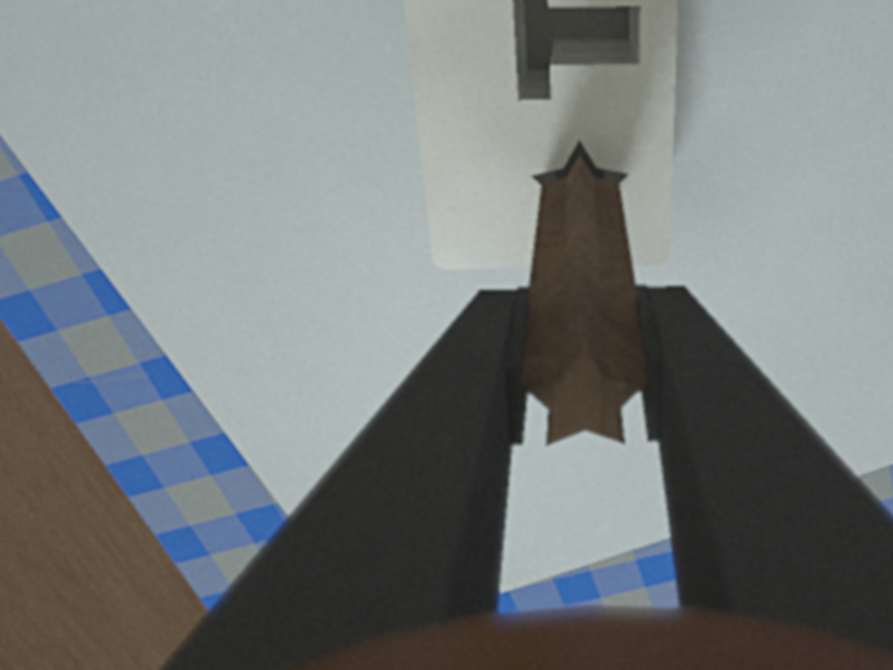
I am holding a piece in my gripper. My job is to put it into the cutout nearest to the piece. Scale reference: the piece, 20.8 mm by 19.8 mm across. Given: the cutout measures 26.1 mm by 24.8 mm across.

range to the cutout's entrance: 21.3 cm
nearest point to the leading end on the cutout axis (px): (580, 190)
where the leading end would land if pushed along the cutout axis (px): (580, 194)
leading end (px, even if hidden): (580, 194)
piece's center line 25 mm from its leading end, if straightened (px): (581, 228)
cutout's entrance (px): (580, 190)
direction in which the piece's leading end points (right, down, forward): [-0.03, -0.44, 0.90]

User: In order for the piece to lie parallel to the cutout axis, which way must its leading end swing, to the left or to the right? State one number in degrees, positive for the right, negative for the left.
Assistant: 0

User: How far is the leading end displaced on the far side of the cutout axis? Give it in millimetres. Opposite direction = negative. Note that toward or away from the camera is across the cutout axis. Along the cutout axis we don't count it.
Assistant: 1.2
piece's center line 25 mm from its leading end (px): (581, 228)
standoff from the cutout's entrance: 0.2 mm
